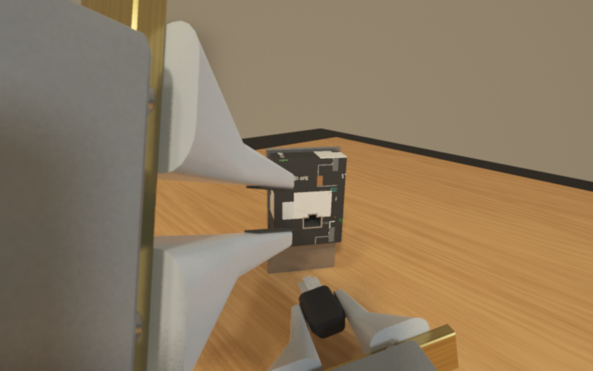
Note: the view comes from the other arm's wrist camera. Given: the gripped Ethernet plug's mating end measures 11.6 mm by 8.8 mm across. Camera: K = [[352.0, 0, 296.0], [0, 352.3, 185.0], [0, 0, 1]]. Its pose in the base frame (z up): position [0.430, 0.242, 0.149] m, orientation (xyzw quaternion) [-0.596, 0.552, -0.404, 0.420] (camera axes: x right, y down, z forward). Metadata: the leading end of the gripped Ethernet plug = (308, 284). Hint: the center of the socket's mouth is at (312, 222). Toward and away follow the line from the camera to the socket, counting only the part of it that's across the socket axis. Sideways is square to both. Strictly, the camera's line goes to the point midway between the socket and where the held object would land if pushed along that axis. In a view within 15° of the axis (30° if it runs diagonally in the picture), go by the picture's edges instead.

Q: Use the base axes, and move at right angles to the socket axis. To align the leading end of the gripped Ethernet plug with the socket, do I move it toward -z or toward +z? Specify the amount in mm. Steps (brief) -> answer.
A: Move to the right ≈ 20.2 mm, along [0.25, -0.87, 0.43]
Move further from the camera ≈ -13.6 mm, along [0.12, -0.41, -0.90]
z: 20.2 × 0.43 + -13.6 × -0.9 = 20.9 mm
Answer: +z, 20.9 mm
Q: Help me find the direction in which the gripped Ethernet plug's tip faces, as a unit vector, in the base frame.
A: [0.95, 0.28, -0.12]
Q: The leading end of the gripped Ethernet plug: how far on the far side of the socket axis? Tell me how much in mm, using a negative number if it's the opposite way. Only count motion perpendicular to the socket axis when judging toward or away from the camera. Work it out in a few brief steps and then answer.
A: Tip at (308, 284), socket at (312, 222)
Gap along the axis ≈ 40.1 mm
Pushed straight in, it lands at (294, 251)
Its miss has a component of 17.2 px further from the camera
Scale that way ≈ 1.27 px/mm
Offset = 17.2 / 1.27 = 13.5 mm
Answer: 13.5
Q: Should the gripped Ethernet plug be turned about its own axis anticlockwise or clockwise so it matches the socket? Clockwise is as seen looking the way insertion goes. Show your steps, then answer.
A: Across its tip, its midline runs from (299, 287) to (317, 281)
Matched to the socket, that would run from (298, 285) to (317, 283)
So it's rolled about 15° anticlockwise
Answer: Clockwise
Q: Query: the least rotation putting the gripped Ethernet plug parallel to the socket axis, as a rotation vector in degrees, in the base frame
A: [2, -6, 0]
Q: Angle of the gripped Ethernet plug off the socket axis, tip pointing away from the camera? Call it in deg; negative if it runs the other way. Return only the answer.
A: 6
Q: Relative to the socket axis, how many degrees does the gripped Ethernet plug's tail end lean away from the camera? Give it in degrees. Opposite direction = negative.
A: -6
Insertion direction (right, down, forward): [-0.21, -0.32, 0.92]
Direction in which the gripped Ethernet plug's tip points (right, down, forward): [-0.22, -0.20, 0.95]
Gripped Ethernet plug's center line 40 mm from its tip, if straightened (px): (328, 332)
